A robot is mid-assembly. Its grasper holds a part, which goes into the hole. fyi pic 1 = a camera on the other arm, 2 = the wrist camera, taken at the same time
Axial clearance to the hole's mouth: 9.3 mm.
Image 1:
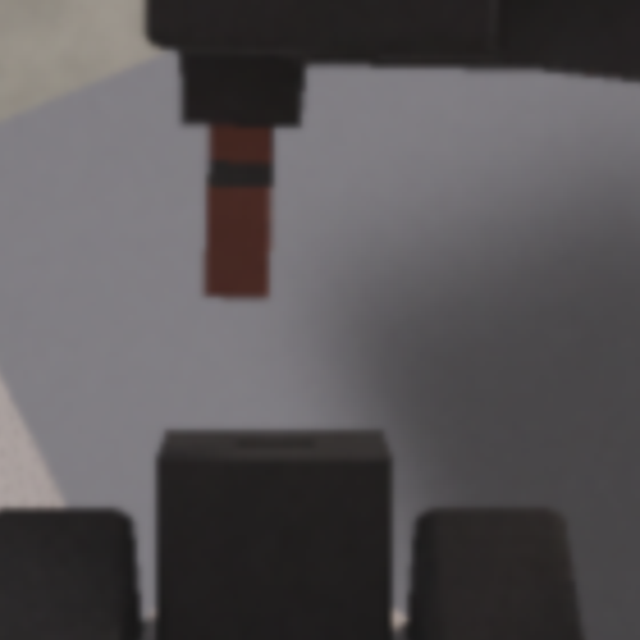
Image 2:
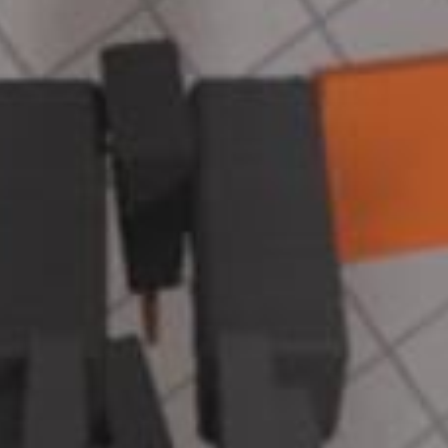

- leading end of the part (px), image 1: (236, 298)
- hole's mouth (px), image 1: (274, 443)
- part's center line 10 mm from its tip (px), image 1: (240, 157)
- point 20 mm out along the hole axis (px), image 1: (274, 148)
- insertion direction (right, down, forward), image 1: [0.00, 1.00, 0.03]
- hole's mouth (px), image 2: (98, 421)
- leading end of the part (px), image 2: (149, 323)
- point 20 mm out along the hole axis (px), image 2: (90, 298)
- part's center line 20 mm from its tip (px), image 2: (147, 194)
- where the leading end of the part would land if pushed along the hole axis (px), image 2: (150, 378)
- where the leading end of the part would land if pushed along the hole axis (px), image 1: (236, 429)

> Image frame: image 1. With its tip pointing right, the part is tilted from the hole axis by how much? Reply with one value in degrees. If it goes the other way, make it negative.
-2

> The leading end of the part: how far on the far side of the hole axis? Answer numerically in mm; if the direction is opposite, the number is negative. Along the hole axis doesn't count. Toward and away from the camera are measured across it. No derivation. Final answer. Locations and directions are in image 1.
5.7

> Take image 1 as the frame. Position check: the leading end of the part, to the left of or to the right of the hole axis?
left

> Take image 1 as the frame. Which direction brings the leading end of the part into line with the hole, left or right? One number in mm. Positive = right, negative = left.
2.6

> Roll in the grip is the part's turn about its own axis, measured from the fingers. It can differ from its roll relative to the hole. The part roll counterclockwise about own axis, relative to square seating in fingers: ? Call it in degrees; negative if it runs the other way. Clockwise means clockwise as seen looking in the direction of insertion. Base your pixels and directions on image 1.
8
